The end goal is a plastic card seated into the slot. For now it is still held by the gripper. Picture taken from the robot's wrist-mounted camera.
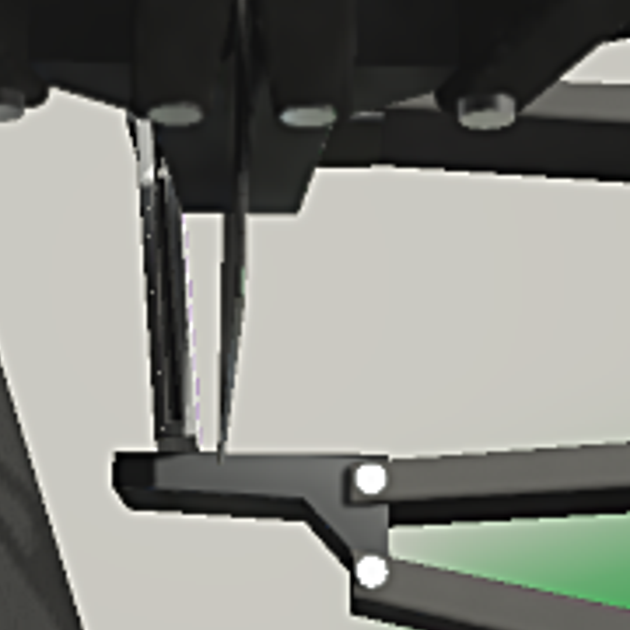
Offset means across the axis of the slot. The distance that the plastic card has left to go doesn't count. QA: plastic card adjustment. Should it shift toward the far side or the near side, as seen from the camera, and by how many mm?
Far side, 10.9 mm

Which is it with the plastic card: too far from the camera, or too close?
Too close to the camera, 10.9 mm.

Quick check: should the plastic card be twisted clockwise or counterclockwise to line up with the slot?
counterclockwise

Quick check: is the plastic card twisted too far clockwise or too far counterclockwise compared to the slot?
clockwise

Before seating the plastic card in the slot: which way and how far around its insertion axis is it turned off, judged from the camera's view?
clockwise 5°

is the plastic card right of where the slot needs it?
yes

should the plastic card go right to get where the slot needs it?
no

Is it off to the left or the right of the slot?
right

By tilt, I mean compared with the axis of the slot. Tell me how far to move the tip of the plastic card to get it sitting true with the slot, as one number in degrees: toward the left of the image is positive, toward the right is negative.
-2°
